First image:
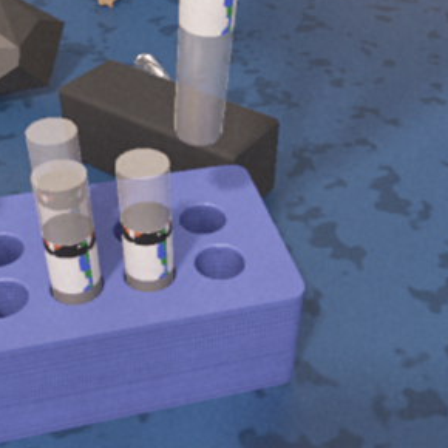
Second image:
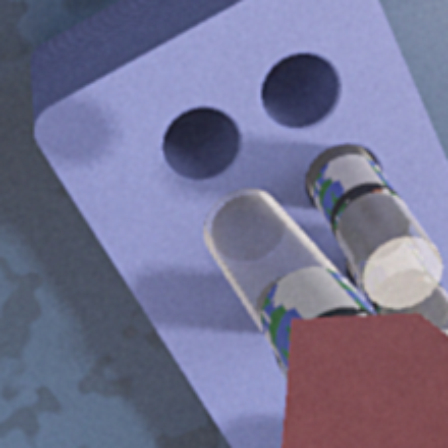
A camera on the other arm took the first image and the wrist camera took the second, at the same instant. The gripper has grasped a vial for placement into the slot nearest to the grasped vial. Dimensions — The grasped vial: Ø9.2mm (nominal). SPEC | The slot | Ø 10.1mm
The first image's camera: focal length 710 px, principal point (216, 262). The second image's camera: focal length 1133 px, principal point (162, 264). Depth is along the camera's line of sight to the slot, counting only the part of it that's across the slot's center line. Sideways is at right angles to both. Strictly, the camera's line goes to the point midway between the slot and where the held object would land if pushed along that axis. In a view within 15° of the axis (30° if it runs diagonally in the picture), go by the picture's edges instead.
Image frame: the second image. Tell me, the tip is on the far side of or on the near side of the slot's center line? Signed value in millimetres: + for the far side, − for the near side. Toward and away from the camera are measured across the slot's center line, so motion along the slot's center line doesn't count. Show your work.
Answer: The second image: tip at (240, 224), slot at (201, 145)
The first image: tip at (198, 132), slot at (202, 218)
Let g be the gap along the axis, d the offset away from the second image's camera, and s the offset to the right in the second image
s ≈ 0.8 mm
In the second image it looks 9.8 mm out along the axis: 0.41 g + 0.91 d - 0.01 s = 9.8
In the first image it looks 16.4 mm out along the axis: 0.78 g - 0.09 d - 0.62 s = 16.4
Solving: g = 21.8 mm, d = 1.0 mm
Answer: 1.0
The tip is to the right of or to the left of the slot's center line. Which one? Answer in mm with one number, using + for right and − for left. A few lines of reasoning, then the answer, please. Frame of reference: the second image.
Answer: Tip at (240, 224), slot at (201, 145)
Gap along the axis ≈ 21.7 mm
Pushed straight in, it lands at (209, 149)
Its miss has a component of 6.1 px right
Scale that way ≈ 7.83 px/mm
Offset = 6.1 / 7.83 = 0.8 mm
Answer: 0.8
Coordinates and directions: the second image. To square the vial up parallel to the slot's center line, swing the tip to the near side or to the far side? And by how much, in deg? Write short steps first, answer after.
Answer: If it were straight, the vial would be seen about 29° from end-on
It's seen about 27° from end-on
Its rear end leans 29 - 27 = 2° to the near side, so its tip points to the far side
Answer: Near side, 2°
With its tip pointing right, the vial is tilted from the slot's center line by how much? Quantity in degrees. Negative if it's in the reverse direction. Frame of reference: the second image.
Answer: -7
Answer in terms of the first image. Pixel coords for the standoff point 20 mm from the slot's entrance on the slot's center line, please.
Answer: (202, 137)
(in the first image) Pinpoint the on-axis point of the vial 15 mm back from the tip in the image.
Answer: (203, 64)
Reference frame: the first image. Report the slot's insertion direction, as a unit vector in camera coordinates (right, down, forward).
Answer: [-0.01, 0.74, 0.67]
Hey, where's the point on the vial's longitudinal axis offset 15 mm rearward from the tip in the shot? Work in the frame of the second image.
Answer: (281, 277)
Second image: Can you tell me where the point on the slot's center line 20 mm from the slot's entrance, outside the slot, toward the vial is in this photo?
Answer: (228, 212)
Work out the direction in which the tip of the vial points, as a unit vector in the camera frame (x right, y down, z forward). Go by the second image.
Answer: [-0.21, -0.39, 0.90]
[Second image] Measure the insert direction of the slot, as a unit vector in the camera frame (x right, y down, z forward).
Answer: [-0.12, -0.47, 0.87]
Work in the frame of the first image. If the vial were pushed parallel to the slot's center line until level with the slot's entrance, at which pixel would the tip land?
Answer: (198, 220)
